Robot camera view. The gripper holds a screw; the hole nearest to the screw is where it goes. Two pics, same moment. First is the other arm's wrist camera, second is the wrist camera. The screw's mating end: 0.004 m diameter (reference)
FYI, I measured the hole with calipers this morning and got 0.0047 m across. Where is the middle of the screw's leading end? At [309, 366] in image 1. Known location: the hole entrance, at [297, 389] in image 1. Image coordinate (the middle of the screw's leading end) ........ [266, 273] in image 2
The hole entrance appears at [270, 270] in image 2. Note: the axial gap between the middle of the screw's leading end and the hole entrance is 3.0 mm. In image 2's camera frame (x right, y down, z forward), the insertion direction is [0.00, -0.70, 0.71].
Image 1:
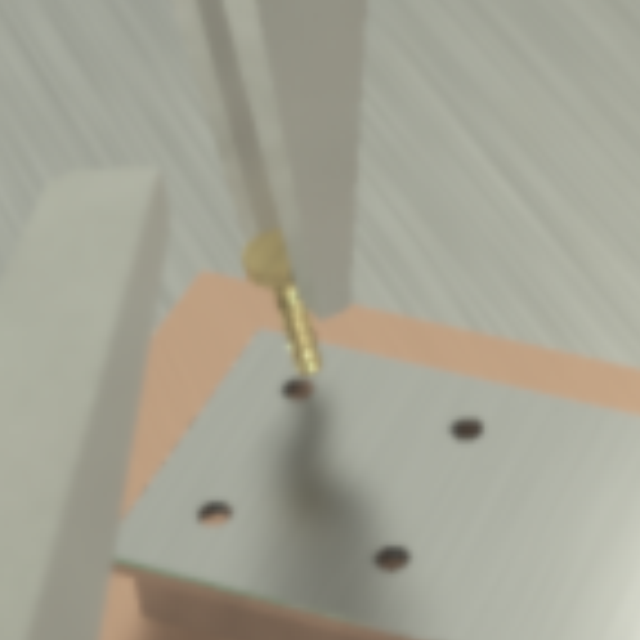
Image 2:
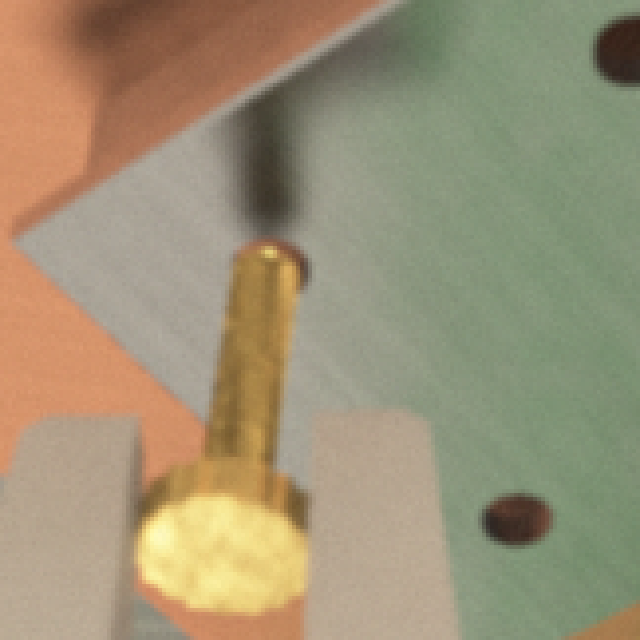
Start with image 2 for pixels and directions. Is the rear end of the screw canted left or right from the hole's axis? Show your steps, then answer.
Tip at [266, 273]
20 mm back along its center line: [227, 542]
If it were straight, that would be at [253, 519]
The difference has a component of 25.4 px left
At about 19.3 px/mm, that's 25.4 / 19.3 = 1.3 mm
Its rear end leans asin(1.3 / 20) = 4° that way, so its tip points right
Answer: left

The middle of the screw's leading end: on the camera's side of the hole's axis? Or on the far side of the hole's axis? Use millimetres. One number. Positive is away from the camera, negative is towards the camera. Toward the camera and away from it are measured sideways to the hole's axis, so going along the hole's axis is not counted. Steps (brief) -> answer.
Image 2: tip at [266, 273], hole at [270, 270]
Image 1: tip at [309, 366], hole at [297, 389]
Let g be the gap along the axis, d the offset away from image 2's camera, and s the offset to the right in image 2
s ≈ -0.3 mm
In image 2 it looks 0.2 mm out along the axis: 0.63 g + 0.78 d = 0.2
In image 1 it looks 2.9 mm out along the axis: 0.74 g - 0.22 d - 0.63 s = 2.9
Solving: g = 3.0 mm, d = -2.2 mm
Answer: -2.2

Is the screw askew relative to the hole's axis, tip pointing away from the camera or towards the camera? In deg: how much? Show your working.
Tip at [266, 273]
20 mm back along its center line: [227, 542]
If it were straight, that would be at [253, 519]
The difference has a component of 26.7 px away from the camera
At about 13.79 px/mm, that's 26.7 / 13.79 = 1.9 mm
Its rear end leans asin(1.9 / 20) = 5° that way, so its tip points towards the camera
Answer: towards, 5°
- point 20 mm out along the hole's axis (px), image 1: [283, 279]
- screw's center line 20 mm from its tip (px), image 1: [277, 255]
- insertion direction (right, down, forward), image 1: [0.00, 0.77, 0.64]
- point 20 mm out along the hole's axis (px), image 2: [259, 509]
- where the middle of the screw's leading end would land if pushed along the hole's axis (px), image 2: [267, 240]
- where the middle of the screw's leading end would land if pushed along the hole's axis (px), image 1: [311, 382]

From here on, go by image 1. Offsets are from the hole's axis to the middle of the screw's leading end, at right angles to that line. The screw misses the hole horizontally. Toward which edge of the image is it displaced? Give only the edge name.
right

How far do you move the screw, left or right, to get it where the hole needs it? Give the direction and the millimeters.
2.0 mm left
